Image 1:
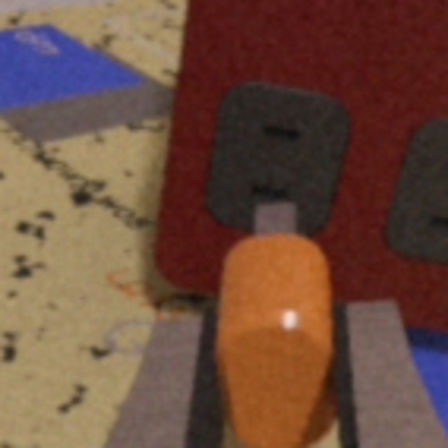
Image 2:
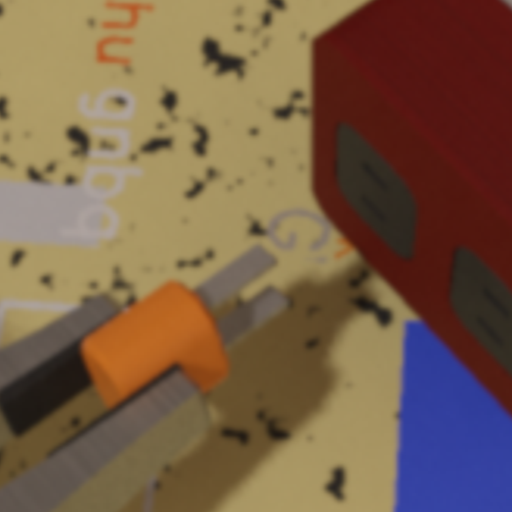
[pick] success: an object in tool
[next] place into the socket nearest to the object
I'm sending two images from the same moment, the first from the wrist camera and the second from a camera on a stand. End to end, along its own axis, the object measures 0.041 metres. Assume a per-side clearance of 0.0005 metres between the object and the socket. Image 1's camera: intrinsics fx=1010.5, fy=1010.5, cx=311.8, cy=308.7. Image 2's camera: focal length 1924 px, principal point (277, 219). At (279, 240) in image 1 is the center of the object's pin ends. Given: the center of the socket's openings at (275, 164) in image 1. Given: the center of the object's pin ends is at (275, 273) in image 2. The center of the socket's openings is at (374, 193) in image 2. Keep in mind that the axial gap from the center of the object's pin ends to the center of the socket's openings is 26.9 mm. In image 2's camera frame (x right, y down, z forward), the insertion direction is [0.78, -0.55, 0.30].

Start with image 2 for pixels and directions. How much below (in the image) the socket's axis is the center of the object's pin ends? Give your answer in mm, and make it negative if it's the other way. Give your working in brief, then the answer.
Tip at (275, 273), socket at (374, 193)
Gap along the axis ≈ 26.9 mm
Pushed straight in, it lands at (378, 199)
Its miss has a component of 7.3 px toward the bottom of the picture
Scale that way ≈ 4.92 px/mm
Offset = 7.3 / 4.92 = 1.5 mm
=> +1.5

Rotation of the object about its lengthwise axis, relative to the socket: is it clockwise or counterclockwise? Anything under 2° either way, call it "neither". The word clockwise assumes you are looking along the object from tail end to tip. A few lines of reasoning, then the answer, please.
Across its tip, its midline runs from (265, 265) to (284, 281)
Matched to the socket, that would run from (265, 262) to (284, 284)
So it's rolled about 16° counterclockwise
=> Counterclockwise
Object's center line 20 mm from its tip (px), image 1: (278, 305)
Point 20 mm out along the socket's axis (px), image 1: (274, 214)
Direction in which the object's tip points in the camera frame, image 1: [-0.02, -0.56, 0.83]
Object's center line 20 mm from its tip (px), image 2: (195, 330)
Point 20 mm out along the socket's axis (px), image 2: (298, 247)
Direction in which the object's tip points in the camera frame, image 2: [0.78, -0.55, 0.30]
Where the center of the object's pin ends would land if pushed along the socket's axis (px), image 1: (280, 170)
